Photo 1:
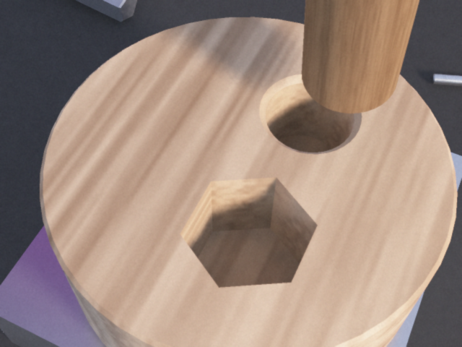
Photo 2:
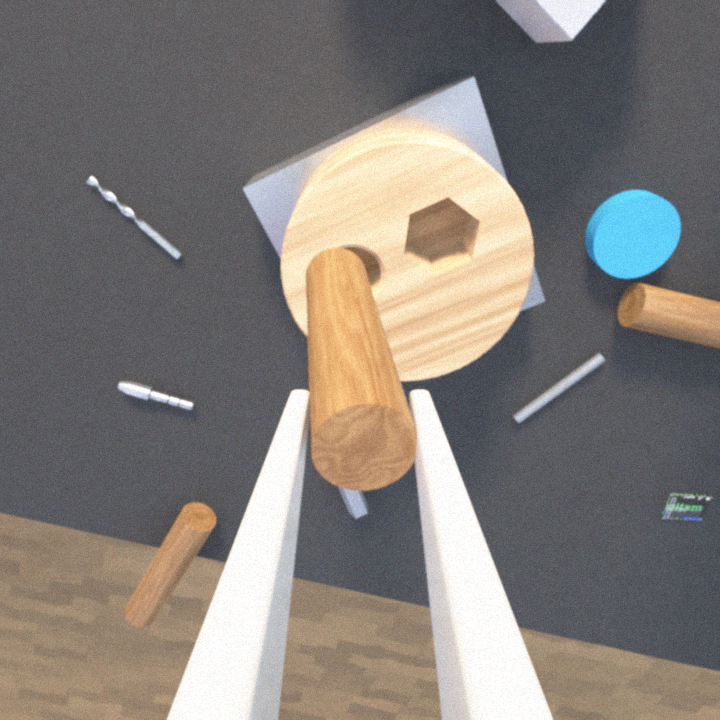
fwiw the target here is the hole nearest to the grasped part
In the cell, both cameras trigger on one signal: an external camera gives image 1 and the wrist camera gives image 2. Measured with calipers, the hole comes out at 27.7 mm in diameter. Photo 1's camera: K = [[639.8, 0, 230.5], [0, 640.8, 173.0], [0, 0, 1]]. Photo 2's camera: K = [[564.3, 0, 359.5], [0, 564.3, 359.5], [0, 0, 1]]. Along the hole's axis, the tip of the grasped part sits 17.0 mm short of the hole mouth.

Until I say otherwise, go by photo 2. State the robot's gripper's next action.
Tilt the grasped part's rear end 5° left, pivoting on its tip. Shift the grasped part 7.7 mm right and 5.1 mm away from the camera. Then guide it straight in.
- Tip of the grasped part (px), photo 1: (349, 74)
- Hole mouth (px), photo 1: (310, 112)
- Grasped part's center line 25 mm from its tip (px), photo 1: (359, 12)
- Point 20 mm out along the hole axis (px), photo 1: (318, 67)
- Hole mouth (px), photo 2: (352, 276)
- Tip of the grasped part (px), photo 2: (335, 277)
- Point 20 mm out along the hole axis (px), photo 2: (352, 291)
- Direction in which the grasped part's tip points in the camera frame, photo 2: [-0.10, -0.47, 0.88]
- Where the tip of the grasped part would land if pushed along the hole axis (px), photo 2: (337, 264)
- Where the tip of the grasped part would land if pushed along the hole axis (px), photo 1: (340, 111)
